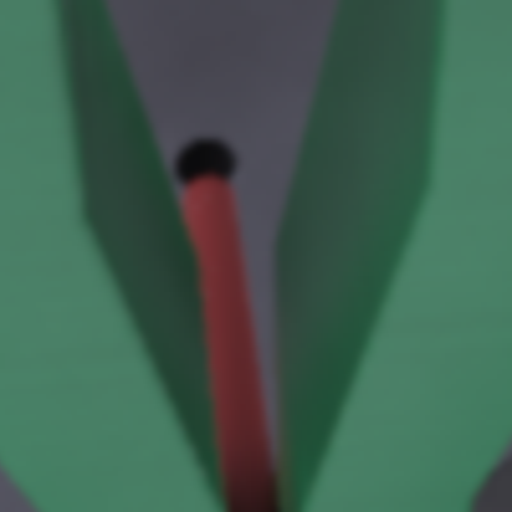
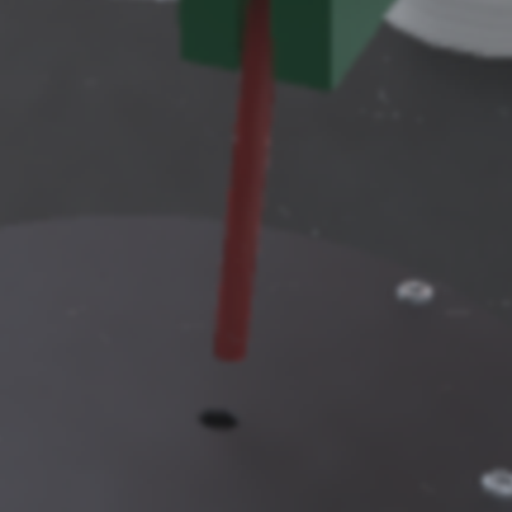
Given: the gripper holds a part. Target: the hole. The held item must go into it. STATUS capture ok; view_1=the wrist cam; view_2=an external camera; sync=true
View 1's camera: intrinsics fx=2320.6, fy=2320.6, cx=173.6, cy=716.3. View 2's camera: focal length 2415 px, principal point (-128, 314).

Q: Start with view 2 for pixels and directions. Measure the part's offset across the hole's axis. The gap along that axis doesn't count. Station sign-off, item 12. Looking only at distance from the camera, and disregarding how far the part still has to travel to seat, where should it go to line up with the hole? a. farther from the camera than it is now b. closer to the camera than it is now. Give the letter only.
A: b
